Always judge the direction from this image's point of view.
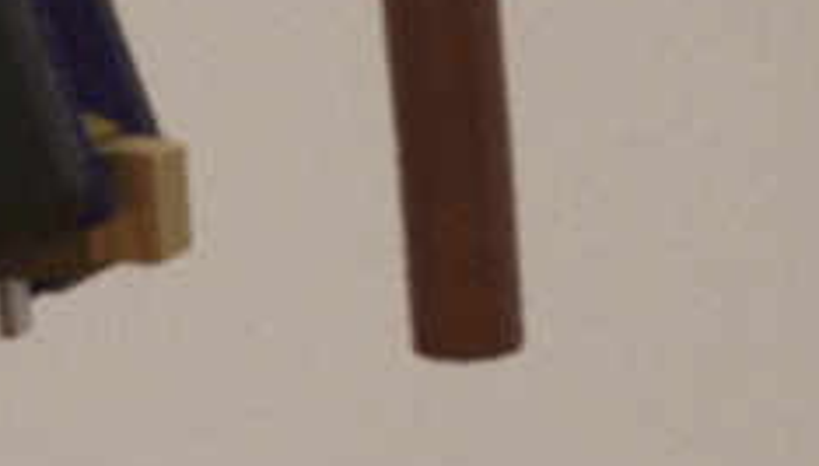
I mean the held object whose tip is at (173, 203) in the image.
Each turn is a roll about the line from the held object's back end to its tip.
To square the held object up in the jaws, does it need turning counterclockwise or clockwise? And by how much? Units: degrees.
Clockwise, 17.3 degrees

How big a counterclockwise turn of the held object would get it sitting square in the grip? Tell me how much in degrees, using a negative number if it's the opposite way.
-17.3
